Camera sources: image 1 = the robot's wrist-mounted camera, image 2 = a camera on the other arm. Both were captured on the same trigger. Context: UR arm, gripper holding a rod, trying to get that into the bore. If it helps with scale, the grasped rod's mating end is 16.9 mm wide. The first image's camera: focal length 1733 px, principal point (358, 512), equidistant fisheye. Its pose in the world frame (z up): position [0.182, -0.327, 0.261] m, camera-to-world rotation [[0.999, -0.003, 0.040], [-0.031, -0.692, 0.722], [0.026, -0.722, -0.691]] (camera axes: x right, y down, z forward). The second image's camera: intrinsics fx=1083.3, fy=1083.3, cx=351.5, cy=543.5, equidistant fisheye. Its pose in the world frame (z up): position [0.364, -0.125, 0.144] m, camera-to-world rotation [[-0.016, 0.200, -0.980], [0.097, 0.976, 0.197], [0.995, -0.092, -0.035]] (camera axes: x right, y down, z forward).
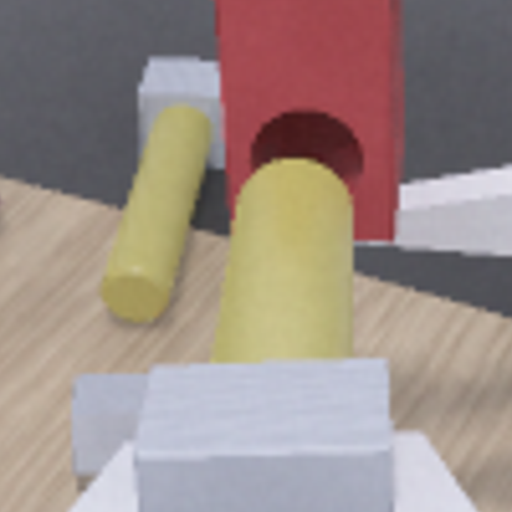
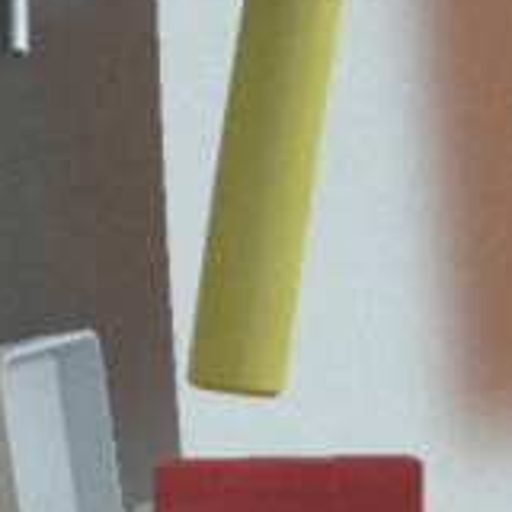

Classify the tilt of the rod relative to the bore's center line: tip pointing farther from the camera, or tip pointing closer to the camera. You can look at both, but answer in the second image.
farther

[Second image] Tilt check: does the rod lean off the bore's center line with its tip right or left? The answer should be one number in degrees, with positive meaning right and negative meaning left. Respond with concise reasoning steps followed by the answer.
Tip at (234, 392)
50 mm back along its center line: (276, 103)
If it were straight, that would be at (232, 107)
The difference has a component of 43.8 px right
At about 5.86 px/mm, that's 43.8 / 5.86 = 7.5 mm
Its back end leans asin(7.5 / 50) = 9° that way, so its tip points left
Answer: -9

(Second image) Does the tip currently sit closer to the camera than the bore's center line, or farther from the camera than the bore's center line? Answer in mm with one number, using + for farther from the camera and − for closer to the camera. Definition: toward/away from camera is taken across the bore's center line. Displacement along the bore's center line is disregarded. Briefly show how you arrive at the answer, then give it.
The second image: tip at (234, 392), bore at (249, 458)
The first image: tip at (294, 210), bore at (306, 160)
Let g be the gap along the axis, d the offset away from the second image's camera, and s the offset to the right in the second image
s ≈ -2.4 mm
In the second image it looks 11.1 mm out along the axis: 1.0 g + 0.02 d = 11.1
In the first image it looks -0.3 mm across the axis (right is positive): -0.96 d - 0.28 s = -0.3
Solving: g = 11.1 mm, d = 1.0 mm
Answer: 1.0
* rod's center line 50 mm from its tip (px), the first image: (283, 353)
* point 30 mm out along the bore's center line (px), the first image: (286, 262)
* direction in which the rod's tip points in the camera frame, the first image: [-0.01, -0.50, 0.87]
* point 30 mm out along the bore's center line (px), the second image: (246, 280)
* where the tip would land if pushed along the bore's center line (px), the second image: (235, 458)
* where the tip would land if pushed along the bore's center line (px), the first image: (301, 175)
